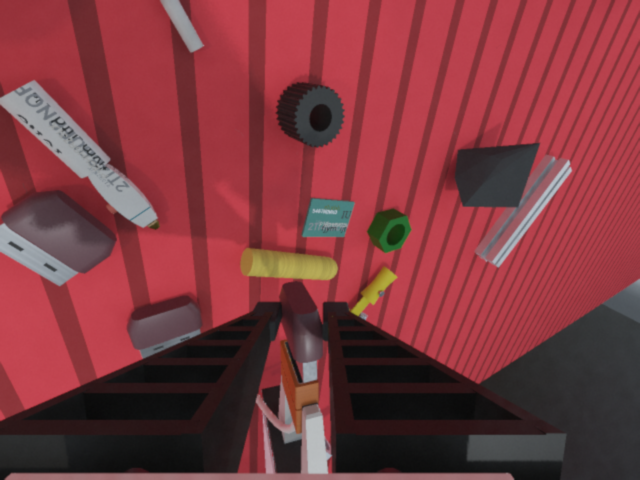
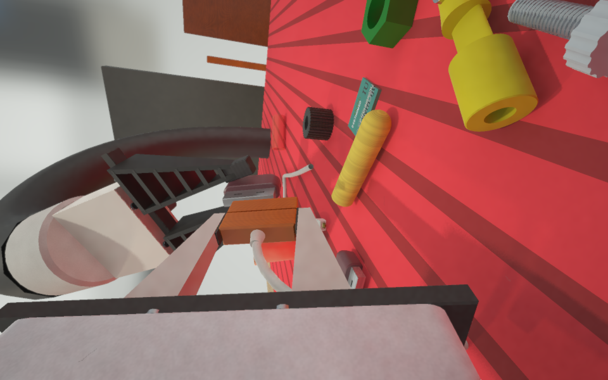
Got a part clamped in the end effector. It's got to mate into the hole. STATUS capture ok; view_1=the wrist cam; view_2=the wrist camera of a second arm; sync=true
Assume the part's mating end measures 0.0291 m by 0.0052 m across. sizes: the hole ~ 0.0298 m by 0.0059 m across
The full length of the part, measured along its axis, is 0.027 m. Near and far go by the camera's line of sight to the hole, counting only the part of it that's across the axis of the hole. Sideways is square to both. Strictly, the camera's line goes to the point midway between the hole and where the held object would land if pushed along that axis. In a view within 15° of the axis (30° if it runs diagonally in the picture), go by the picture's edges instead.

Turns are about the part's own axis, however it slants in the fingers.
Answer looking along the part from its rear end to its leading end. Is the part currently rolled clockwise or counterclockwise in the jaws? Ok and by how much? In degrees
counterclockwise, 18°
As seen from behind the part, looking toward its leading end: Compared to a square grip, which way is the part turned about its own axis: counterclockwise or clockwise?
counterclockwise
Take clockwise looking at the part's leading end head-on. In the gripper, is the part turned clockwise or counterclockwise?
clockwise
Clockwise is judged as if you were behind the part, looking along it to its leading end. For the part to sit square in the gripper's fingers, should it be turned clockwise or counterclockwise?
clockwise
